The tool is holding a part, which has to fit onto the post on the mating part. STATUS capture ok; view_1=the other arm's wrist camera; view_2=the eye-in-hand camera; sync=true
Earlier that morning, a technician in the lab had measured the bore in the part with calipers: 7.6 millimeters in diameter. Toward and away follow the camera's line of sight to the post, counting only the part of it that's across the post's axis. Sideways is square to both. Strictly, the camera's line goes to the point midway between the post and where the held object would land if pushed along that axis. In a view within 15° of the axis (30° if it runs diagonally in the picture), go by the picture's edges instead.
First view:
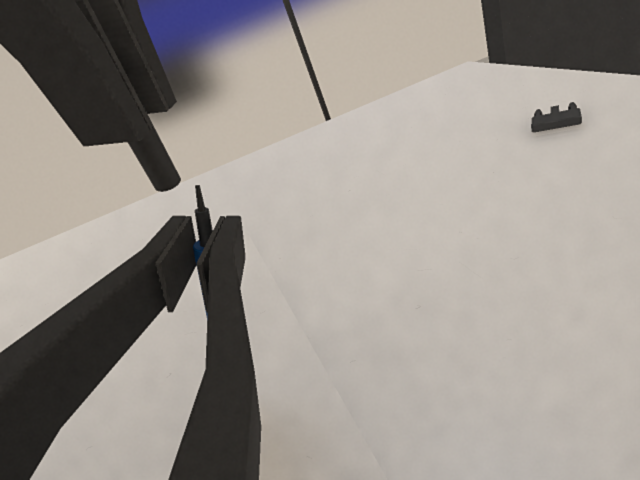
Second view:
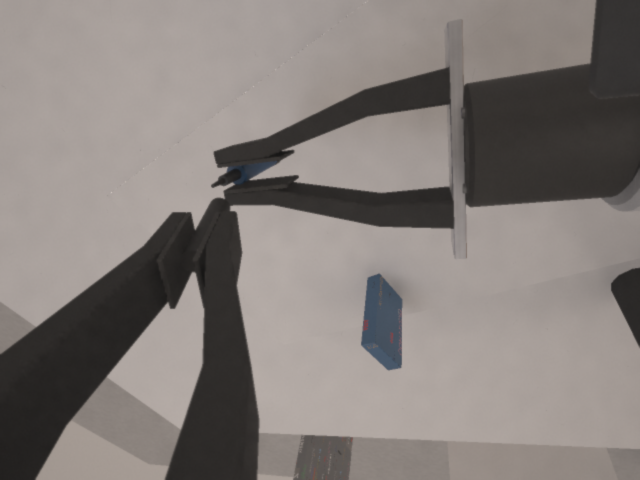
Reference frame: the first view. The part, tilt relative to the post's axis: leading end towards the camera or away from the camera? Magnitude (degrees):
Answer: away, 9°
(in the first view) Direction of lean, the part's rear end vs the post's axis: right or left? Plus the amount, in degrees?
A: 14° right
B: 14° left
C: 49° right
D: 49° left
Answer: B
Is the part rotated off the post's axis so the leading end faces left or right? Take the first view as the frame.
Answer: right
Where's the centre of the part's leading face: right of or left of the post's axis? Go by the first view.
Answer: left
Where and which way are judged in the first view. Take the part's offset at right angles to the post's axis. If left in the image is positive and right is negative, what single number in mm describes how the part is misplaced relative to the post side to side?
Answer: +11 mm
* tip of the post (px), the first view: (197, 185)
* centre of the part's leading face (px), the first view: (168, 184)
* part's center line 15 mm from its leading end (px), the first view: (150, 151)
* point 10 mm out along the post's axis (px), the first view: (193, 161)
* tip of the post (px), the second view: (212, 186)
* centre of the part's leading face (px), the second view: (220, 206)
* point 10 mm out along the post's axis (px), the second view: (202, 191)
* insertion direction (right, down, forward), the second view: [0.24, -0.38, 0.89]
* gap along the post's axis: 2 mm
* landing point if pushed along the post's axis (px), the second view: (221, 205)
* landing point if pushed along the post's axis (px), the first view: (169, 187)
